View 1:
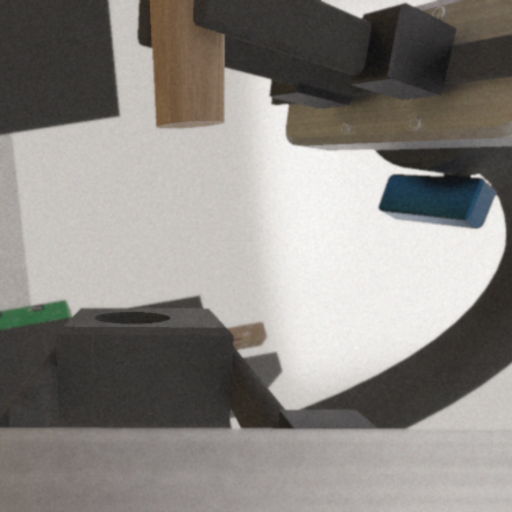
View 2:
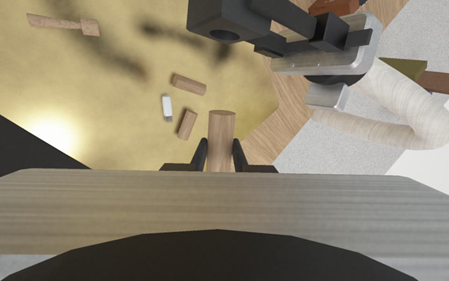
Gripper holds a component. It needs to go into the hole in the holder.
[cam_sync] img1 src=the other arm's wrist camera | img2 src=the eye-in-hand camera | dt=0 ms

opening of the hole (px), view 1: [132, 317]
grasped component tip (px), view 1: [190, 124]
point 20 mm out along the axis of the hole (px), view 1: [132, 260]
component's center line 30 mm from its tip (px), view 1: [187, 21]
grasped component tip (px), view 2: [222, 112]
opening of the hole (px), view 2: [224, 35]
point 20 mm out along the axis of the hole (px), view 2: [221, 59]
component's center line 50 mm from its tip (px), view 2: [218, 165]
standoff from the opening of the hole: 65.0 mm
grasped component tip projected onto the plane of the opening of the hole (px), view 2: [233, 29]
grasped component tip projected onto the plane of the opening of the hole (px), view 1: [185, 315]
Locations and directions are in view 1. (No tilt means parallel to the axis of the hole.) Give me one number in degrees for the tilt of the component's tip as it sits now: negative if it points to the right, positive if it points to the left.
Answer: -4°
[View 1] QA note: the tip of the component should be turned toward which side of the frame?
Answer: Left
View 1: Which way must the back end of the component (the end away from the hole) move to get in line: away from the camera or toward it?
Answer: Away from the camera
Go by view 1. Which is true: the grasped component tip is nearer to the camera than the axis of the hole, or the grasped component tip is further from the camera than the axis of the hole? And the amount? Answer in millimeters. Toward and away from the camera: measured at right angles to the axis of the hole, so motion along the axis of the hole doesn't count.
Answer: further, 5.9 mm
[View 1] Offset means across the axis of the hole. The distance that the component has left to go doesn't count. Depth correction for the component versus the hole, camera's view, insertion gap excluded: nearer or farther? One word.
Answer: nearer
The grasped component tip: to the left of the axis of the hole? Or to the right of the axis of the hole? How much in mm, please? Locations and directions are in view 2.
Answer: right, 6.5 mm
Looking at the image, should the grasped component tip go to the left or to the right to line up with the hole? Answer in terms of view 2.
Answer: left
